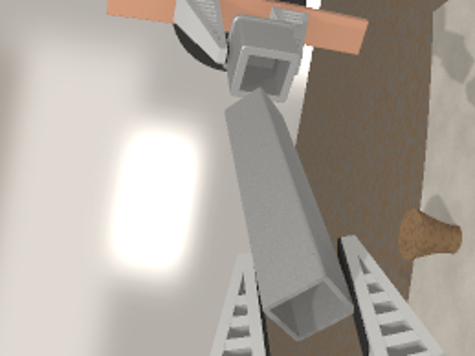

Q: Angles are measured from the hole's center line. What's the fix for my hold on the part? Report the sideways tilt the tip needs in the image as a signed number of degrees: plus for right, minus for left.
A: 3°

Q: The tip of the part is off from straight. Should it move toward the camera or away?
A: toward

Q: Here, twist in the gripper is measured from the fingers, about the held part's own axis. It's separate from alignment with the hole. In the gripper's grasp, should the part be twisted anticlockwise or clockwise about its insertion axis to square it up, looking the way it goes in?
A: Clockwise

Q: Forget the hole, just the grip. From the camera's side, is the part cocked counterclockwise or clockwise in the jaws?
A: counterclockwise

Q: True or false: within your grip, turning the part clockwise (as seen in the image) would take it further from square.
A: False

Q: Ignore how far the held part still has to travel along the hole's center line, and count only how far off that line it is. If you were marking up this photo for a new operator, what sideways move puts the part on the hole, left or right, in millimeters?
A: Right, 6 mm

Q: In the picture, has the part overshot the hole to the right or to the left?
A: It has overshot to the left.

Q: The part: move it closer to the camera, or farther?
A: Farther

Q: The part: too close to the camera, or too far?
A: Too close

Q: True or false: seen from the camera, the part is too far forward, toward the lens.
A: True
